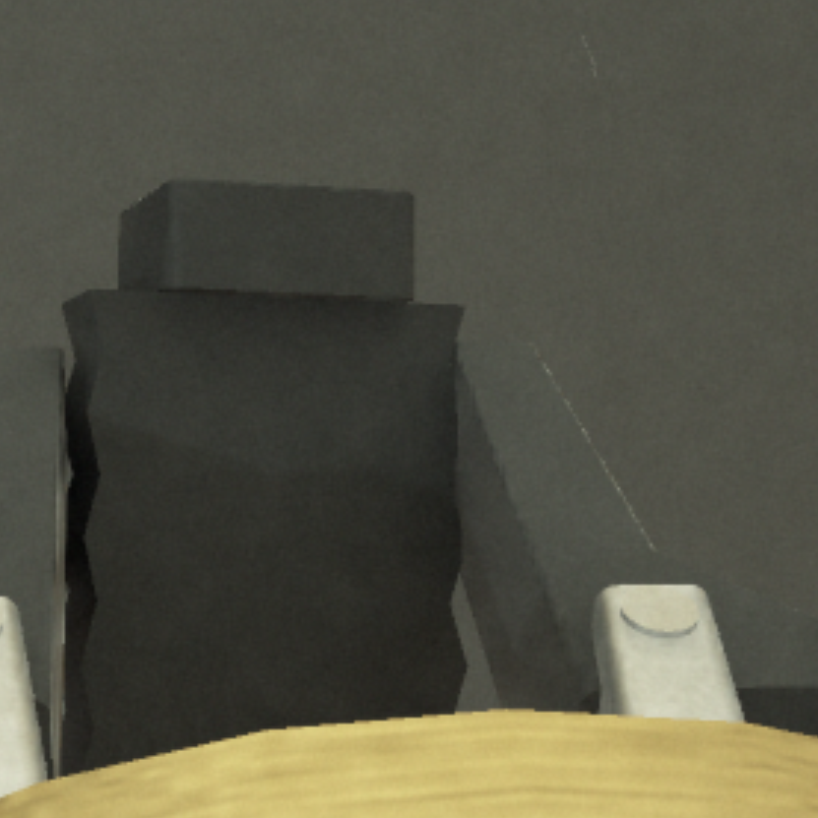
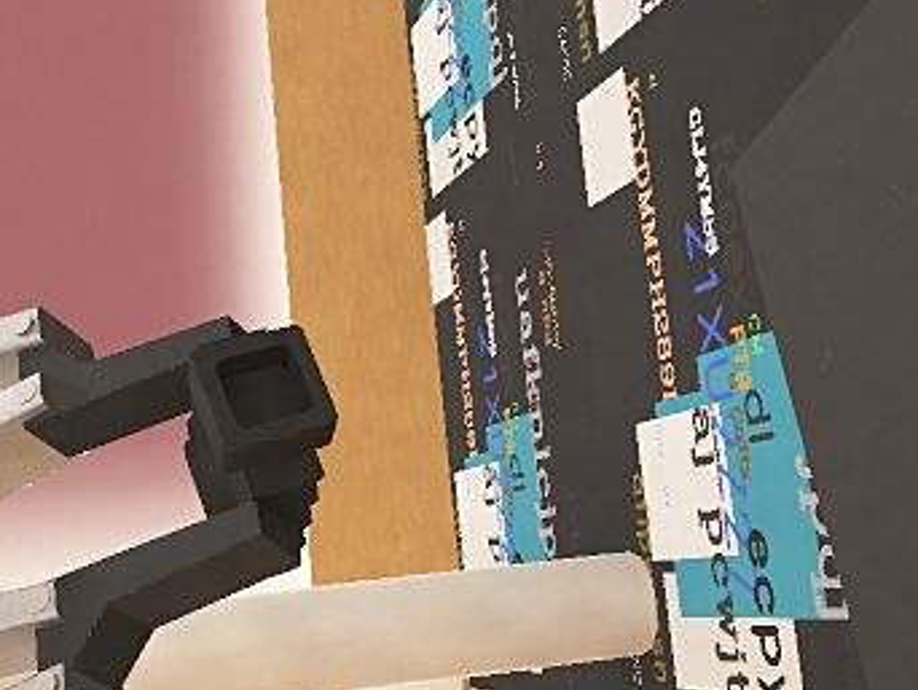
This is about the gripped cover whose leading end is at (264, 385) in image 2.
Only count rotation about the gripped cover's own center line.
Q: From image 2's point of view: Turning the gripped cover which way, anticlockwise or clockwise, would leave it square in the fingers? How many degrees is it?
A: clockwise, 11 degrees
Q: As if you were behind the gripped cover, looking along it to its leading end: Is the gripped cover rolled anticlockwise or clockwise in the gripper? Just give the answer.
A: clockwise
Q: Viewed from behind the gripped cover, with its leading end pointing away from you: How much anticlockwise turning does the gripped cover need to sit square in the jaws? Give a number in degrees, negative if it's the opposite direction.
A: 11
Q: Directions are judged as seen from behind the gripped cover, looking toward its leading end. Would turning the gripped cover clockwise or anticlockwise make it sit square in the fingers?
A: anticlockwise
